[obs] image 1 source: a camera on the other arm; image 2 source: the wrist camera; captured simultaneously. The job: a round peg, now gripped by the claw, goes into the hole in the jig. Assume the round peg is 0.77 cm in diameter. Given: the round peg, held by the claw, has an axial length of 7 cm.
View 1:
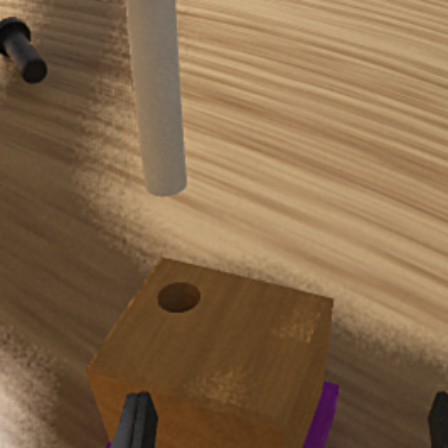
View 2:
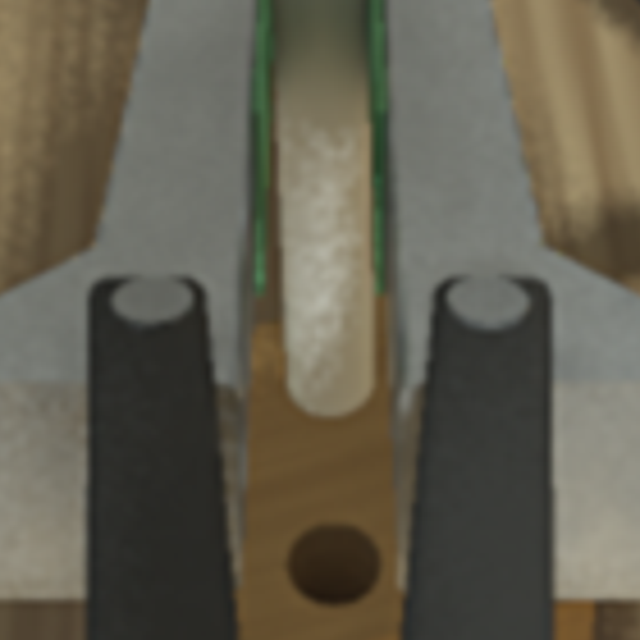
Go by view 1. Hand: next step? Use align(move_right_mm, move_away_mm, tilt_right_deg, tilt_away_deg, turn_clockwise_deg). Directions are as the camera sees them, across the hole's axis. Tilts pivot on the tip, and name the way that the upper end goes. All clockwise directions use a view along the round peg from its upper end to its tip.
align(0.0, -0.2, 0, -1, 0)
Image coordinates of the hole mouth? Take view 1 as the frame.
(178, 297)
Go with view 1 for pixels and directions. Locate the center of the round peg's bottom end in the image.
(166, 184)
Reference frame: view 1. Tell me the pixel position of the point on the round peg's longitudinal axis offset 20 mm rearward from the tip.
(156, 83)
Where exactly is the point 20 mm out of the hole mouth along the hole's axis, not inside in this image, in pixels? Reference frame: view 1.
(169, 221)
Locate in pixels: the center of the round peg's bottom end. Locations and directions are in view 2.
(330, 380)
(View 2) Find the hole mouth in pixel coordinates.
(334, 563)
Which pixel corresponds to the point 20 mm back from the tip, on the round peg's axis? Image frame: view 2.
(326, 234)
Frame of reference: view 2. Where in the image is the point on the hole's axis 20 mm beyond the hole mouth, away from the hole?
(332, 436)
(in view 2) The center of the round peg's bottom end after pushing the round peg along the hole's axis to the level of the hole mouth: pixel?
(332, 565)
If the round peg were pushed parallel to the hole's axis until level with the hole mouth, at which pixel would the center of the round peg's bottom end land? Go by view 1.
(178, 296)
